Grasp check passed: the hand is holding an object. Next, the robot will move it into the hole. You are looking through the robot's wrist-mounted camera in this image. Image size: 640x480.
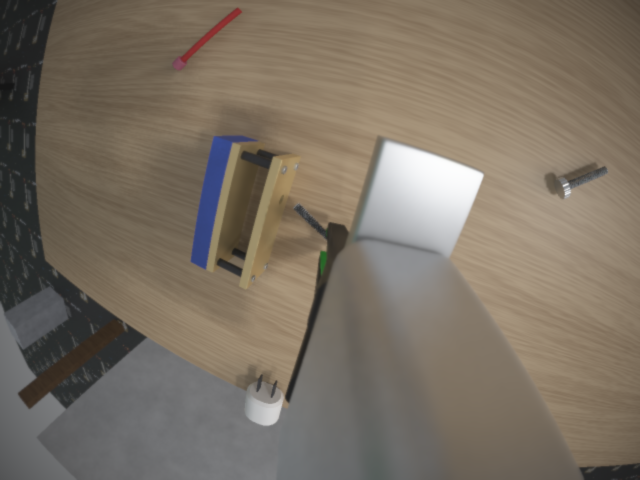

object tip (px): [295, 205]
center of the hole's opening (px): [281, 199]
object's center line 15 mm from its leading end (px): [316, 225]
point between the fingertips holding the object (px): [331, 241]
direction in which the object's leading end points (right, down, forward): [-0.71, -0.70, 0.04]

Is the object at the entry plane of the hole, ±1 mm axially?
no
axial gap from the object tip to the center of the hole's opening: 9.9 mm
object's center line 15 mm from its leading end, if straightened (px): [321, 216]
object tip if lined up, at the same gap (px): [297, 206]

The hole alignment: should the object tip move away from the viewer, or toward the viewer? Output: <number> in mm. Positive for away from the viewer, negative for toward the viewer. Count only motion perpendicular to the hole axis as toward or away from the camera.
4.2

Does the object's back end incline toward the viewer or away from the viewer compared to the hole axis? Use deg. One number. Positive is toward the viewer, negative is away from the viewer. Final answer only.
-2

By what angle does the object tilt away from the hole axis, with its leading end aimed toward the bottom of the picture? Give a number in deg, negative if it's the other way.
-22
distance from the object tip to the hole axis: 4.2 mm
